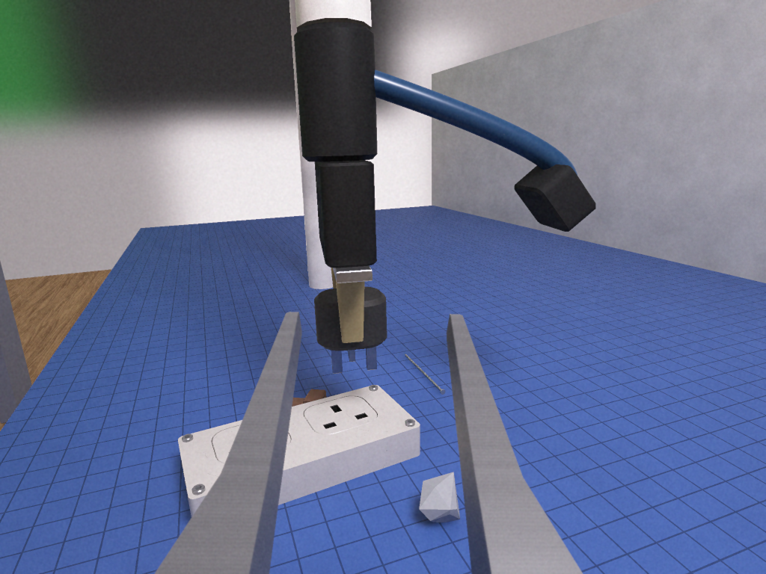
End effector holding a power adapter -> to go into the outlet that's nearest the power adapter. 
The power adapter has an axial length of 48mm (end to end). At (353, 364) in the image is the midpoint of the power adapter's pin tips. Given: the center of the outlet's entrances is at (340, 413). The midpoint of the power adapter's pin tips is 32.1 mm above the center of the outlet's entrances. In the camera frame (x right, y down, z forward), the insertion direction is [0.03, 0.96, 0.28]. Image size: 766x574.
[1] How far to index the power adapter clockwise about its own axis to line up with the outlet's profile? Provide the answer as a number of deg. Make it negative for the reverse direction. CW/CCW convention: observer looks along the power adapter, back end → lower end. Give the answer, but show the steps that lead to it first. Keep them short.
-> Across its lower end, its midline runs from (331, 366) to (374, 362)
Matched to the outlet, that would run from (333, 368) to (372, 359)
So it's rolled about 18° clockwise
Answer: -18

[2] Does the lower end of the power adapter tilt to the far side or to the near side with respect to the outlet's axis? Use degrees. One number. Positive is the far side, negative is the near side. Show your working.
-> If it were straight, the power adapter would be seen about 65° from end-on
It's seen about 65° from end-on
Its back end leans 65 - 65 = 0°
Answer: 0

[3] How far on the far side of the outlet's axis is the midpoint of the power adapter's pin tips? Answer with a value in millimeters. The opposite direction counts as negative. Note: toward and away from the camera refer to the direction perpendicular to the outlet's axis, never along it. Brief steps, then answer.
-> Lower end at (353, 364), outlet at (340, 413)
Gap along the axis ≈ 32.1 mm
Pushed straight in, it lands at (355, 407)
Its miss has a component of 5.2 px to the far side
Scale that way ≈ 0.79 px/mm
Offset = 5.2 / 0.79 = 6.6 mm
Answer: +6.6

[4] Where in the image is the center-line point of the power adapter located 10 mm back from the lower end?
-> (352, 350)

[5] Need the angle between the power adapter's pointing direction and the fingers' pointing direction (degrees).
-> 0

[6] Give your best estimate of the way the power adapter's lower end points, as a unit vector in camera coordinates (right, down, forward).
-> [0.03, 0.96, 0.28]

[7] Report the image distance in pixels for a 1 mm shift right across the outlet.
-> 1.5

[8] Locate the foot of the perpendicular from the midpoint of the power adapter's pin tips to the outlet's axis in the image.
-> (337, 369)
